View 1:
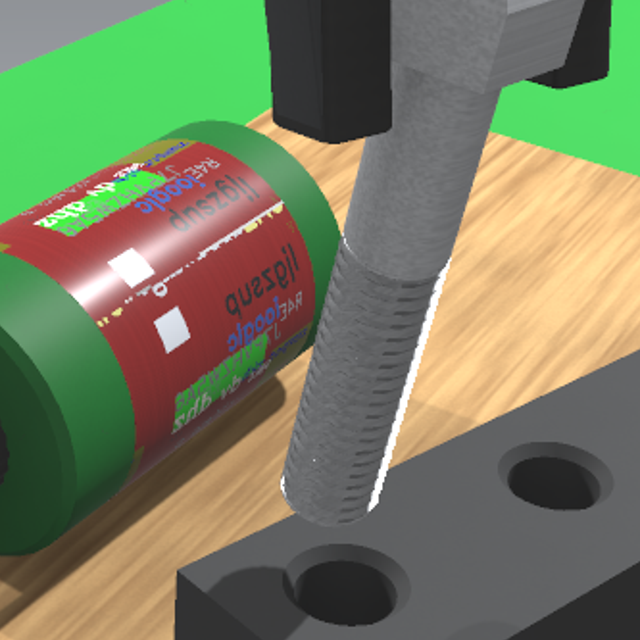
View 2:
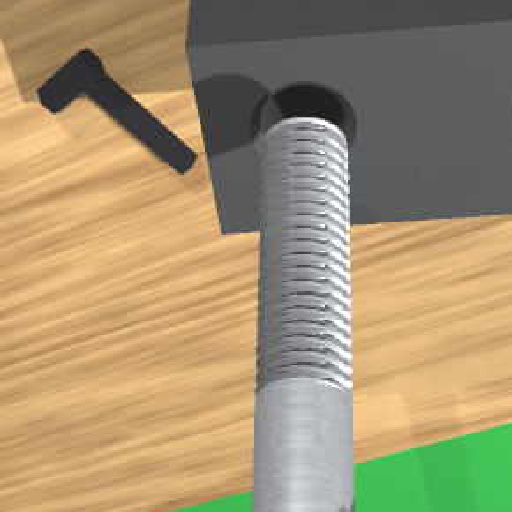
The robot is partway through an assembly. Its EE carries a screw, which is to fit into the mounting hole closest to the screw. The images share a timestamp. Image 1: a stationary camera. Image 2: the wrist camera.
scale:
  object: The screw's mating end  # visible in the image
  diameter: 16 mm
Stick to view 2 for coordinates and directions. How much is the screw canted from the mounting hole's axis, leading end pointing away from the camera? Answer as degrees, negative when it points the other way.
-12

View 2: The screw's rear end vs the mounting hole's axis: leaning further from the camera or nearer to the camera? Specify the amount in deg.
12° further

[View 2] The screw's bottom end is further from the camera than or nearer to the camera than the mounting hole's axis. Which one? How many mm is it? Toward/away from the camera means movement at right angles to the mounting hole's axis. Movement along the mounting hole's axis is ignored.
7 mm nearer

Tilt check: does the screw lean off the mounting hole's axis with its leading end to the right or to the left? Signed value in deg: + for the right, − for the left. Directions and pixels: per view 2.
+1
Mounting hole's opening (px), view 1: (346, 583)
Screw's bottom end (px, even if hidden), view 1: (328, 492)
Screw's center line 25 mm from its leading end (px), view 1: (359, 379)
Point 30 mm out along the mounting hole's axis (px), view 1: (363, 430)
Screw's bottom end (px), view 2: (304, 144)
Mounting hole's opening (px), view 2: (303, 128)
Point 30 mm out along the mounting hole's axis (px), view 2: (305, 235)
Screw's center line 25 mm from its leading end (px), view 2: (304, 261)
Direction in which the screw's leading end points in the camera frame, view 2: [0.00, -0.92, 0.40]
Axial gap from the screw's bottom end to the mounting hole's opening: 14 mm
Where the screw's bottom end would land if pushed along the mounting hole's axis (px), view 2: (303, 98)
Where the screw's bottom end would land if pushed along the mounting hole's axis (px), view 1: (321, 561)

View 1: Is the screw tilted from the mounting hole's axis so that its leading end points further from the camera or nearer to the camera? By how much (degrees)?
9° further

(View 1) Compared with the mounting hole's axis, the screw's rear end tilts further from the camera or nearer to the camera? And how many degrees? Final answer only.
9° nearer
